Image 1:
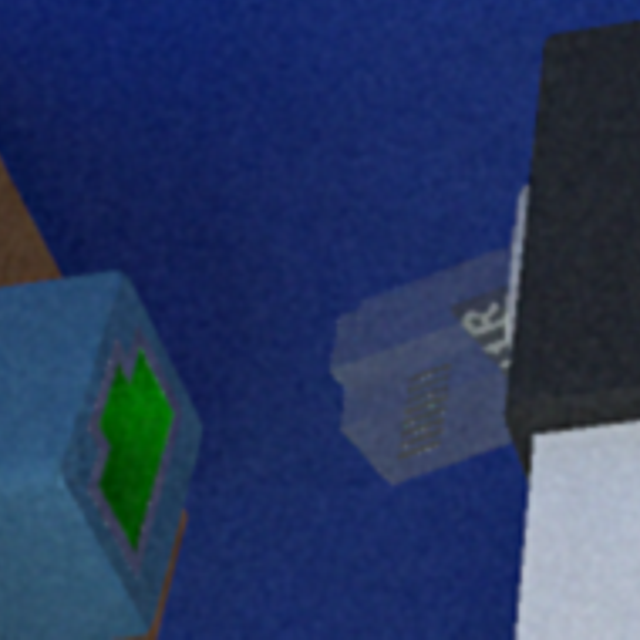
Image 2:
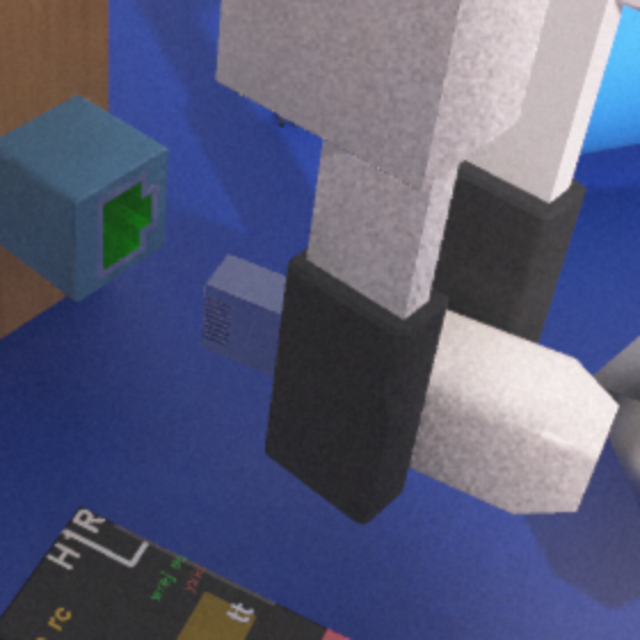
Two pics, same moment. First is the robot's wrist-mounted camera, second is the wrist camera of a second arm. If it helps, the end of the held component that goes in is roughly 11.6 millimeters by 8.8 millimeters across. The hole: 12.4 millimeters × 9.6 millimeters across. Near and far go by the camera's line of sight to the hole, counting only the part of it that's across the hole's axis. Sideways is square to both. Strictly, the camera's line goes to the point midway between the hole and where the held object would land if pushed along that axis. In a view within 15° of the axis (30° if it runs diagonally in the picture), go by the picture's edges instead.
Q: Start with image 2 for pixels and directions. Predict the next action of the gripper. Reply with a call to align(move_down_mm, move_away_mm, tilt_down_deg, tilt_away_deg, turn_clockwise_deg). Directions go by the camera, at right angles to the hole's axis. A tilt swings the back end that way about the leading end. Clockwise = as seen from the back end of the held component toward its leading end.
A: align(-1.3, -1.7, 12, -10, 0)
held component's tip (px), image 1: (373, 392)
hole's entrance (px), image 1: (137, 448)
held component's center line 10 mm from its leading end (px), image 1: (496, 347)
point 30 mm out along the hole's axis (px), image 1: (546, 393)
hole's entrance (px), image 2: (122, 226)
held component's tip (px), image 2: (213, 300)
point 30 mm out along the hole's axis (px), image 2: (290, 339)
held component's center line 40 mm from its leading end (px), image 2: (516, 425)
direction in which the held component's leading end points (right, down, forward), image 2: [-0.83, -0.33, 0.45]
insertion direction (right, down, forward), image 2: [-0.65, -0.46, 0.60]
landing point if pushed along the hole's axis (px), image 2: (122, 237)
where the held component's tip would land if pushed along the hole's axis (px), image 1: (144, 423)
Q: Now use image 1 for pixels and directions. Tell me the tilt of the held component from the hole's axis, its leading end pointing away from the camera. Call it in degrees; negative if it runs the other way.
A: +11
